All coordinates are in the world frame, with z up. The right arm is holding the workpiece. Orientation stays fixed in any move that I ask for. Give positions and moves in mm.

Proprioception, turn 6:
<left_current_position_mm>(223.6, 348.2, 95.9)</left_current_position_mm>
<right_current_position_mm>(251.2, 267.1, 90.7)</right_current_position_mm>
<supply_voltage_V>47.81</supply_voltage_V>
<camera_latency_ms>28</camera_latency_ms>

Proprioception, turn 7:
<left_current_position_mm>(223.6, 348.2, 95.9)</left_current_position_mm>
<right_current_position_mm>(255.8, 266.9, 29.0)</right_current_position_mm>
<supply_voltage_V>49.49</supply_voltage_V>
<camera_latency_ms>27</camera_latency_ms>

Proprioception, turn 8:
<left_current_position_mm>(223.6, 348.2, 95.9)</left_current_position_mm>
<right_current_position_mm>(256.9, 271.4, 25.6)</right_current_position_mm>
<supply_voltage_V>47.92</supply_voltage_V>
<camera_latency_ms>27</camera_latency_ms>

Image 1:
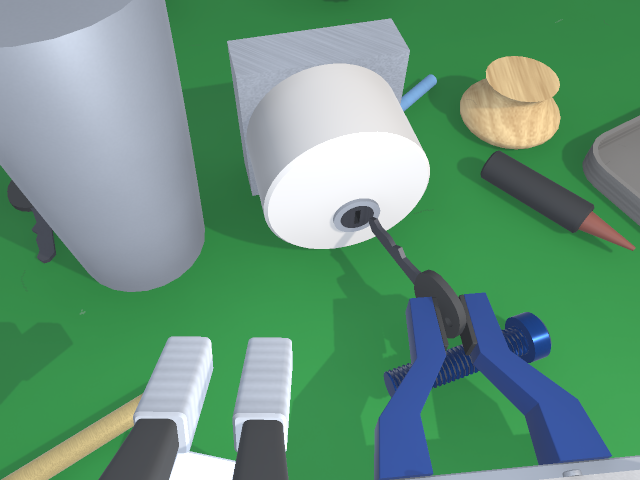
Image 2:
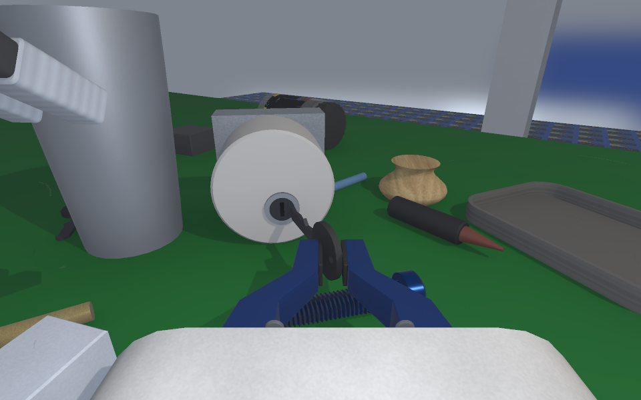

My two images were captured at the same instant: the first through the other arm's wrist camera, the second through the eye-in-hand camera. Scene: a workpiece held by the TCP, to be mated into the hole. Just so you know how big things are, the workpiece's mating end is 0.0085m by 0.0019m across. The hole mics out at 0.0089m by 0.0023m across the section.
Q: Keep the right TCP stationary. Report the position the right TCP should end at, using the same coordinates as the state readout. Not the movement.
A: (256.9, 271.4, 25.6)
